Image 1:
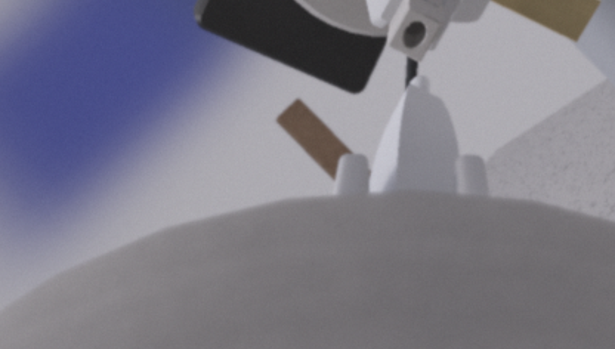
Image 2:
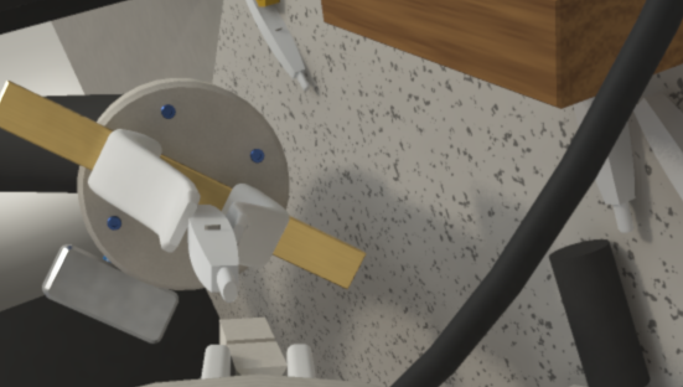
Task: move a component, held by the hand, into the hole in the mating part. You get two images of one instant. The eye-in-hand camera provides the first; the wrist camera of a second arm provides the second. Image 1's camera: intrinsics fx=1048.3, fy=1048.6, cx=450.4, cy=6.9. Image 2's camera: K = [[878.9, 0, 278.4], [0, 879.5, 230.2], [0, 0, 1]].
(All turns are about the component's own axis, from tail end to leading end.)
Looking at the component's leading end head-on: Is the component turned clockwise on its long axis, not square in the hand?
no
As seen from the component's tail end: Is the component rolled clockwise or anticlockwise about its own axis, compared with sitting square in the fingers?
clockwise
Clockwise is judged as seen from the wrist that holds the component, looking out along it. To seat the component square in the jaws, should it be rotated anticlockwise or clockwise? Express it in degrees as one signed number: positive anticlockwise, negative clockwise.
27
